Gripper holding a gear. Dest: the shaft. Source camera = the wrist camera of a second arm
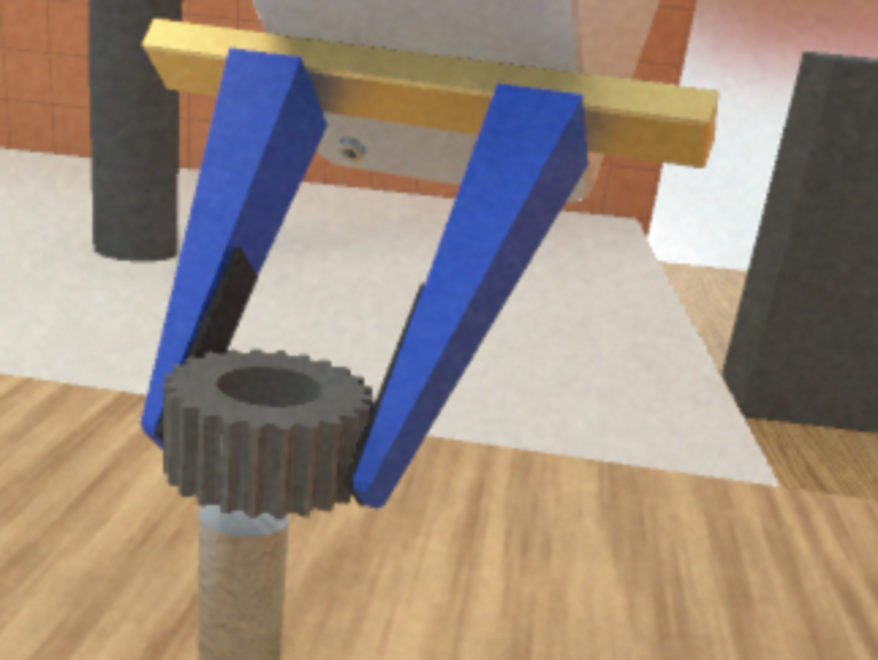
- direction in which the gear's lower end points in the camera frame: [-0.10, 0.85, 0.52]
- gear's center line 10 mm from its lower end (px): (268, 406)
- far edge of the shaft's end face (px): (245, 496)
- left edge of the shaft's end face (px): (198, 513)

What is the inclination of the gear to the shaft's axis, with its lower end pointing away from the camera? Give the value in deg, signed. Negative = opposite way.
2

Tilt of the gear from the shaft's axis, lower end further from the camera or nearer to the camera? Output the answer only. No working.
further
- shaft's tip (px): (244, 516)
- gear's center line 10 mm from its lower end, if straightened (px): (268, 405)
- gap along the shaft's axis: 6.9 mm
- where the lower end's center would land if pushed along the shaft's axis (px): (263, 514)
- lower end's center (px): (265, 471)

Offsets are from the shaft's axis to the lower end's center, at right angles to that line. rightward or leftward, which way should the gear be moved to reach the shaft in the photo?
leftward

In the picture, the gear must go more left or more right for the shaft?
More left
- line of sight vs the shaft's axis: 64°
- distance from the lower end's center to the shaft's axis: 2.9 mm
